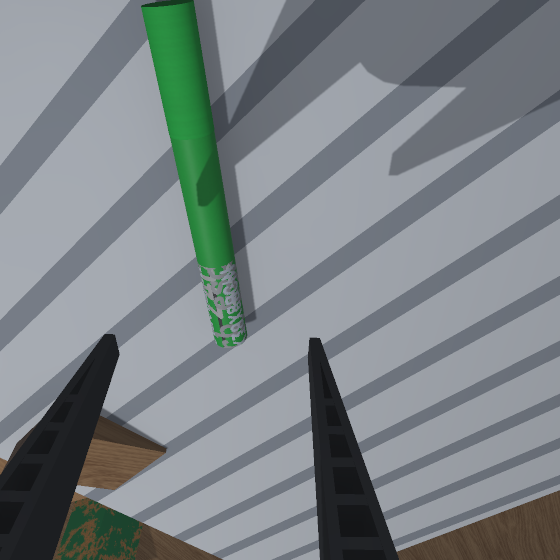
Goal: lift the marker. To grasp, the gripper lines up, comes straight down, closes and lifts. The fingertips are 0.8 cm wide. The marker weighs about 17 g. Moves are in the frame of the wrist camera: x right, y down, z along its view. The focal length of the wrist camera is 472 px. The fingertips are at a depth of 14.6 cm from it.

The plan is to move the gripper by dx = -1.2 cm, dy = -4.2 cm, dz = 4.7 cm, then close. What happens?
It's held firmly, and lifts cleanly.

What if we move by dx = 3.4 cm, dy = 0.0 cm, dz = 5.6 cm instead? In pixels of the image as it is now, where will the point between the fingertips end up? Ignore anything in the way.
[310, 327]

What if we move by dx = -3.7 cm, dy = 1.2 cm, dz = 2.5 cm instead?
[122, 368]
